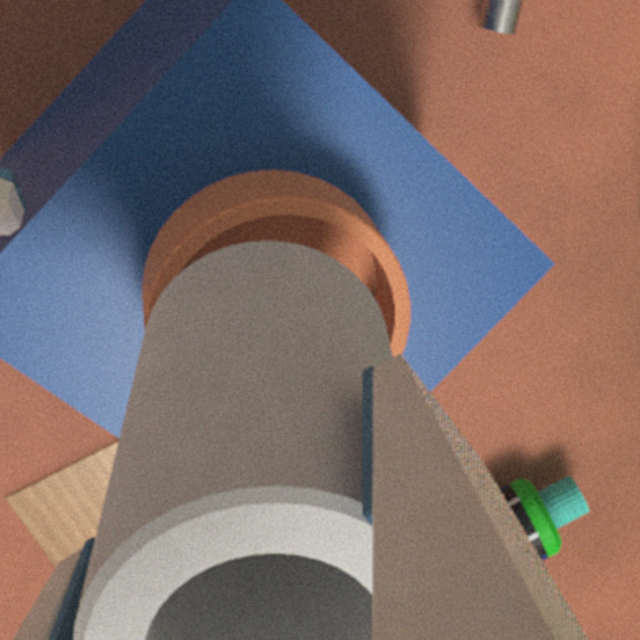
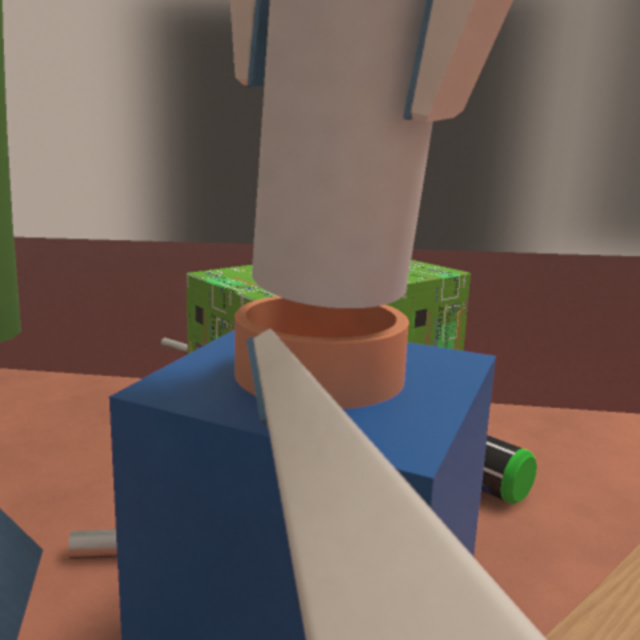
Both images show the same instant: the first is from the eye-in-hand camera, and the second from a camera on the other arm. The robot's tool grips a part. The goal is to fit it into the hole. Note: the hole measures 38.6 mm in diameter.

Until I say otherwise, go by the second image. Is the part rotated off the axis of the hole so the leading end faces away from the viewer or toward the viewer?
away
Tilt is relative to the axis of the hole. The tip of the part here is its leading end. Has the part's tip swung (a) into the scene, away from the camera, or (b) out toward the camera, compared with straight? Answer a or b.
a
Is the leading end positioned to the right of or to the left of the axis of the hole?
right
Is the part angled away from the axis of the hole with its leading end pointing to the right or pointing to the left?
left
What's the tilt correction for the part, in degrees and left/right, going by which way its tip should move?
4° right
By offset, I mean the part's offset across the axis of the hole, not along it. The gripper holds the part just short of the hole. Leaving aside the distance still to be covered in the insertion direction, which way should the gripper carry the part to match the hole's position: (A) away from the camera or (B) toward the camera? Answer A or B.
A
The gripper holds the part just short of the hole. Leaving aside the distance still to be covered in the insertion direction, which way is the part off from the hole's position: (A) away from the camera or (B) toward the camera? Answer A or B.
B
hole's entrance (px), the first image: (282, 325)
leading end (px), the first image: (267, 354)
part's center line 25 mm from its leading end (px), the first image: (267, 437)
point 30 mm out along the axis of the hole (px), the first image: (312, 410)
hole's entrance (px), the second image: (320, 314)
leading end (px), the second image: (327, 279)
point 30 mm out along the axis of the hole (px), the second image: (324, 197)
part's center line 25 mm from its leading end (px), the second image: (339, 179)
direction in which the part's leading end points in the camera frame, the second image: [-0.05, 0.93, 0.36]
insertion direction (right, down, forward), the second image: [0.00, 0.97, 0.25]
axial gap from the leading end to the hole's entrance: 10.2 mm
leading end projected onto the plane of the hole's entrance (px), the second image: (326, 318)
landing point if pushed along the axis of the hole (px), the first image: (259, 328)
